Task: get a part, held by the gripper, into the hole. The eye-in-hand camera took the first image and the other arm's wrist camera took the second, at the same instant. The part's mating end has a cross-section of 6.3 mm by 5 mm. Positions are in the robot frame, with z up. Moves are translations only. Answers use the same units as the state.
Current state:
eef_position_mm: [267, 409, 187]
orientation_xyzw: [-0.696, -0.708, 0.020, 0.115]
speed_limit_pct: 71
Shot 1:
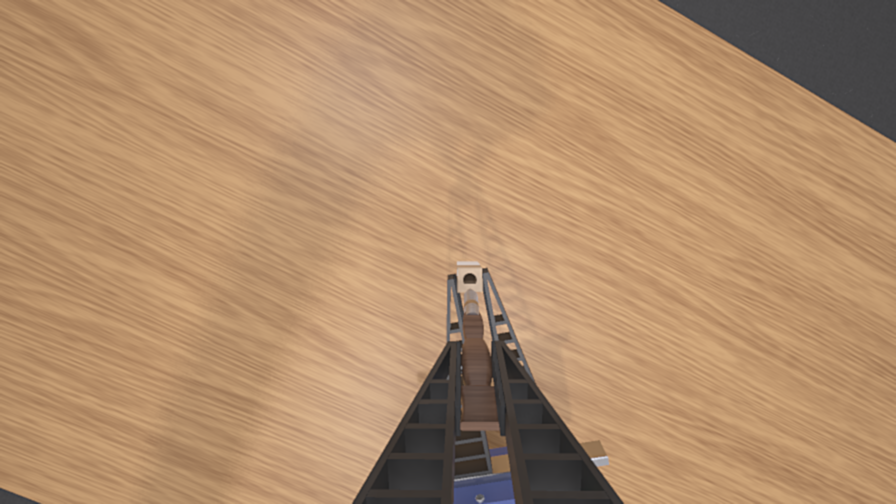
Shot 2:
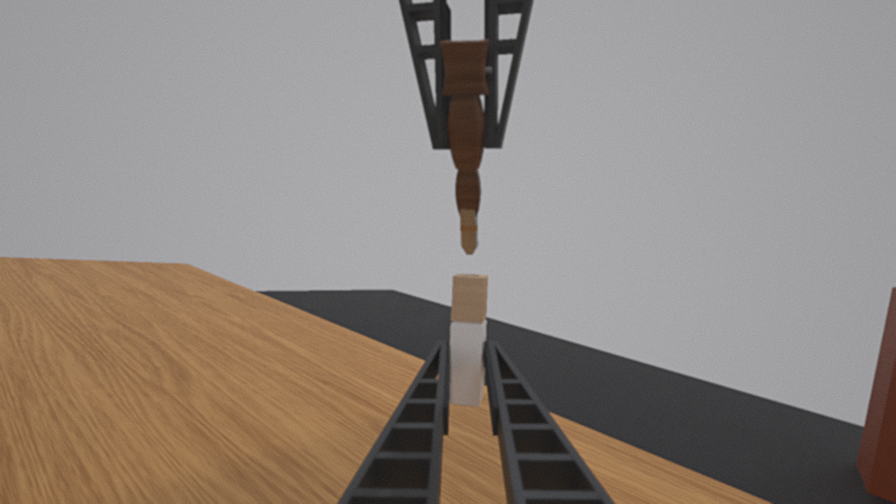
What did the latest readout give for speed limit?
71%
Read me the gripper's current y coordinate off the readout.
409 mm
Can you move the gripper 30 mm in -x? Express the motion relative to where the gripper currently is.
[-30, 0, 0]
